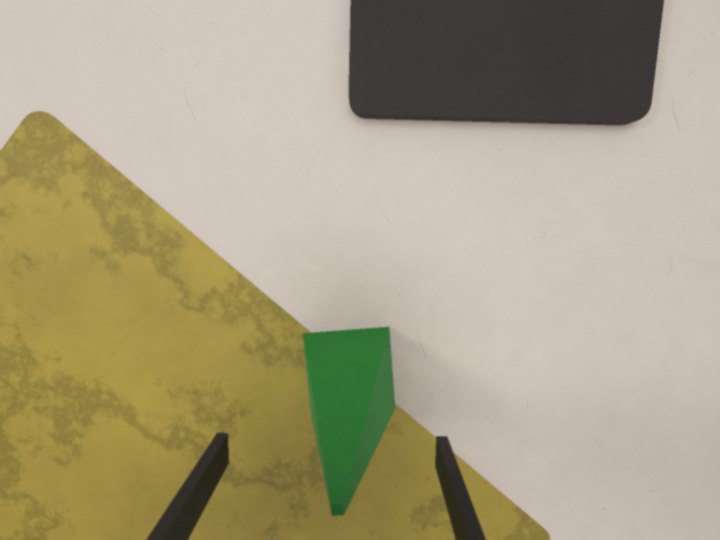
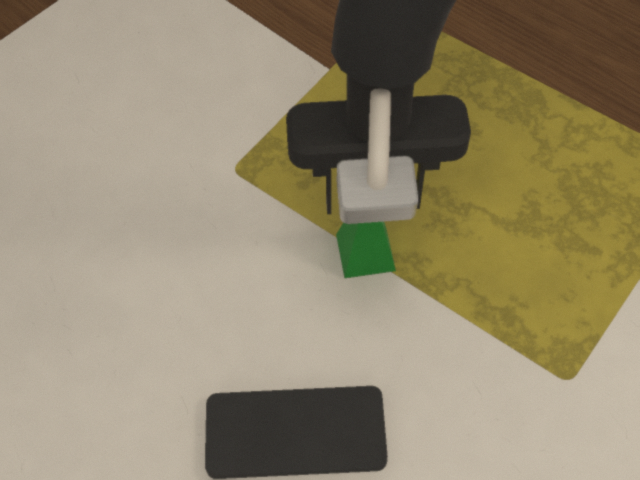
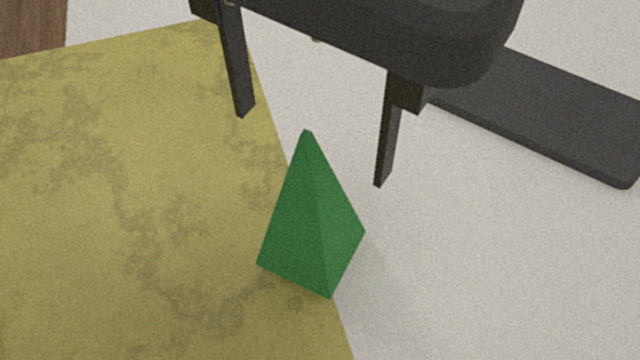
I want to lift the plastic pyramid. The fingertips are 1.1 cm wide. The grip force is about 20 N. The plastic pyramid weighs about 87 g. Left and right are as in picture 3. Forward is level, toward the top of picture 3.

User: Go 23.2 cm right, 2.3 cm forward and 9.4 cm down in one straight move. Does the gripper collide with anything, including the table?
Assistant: Yes
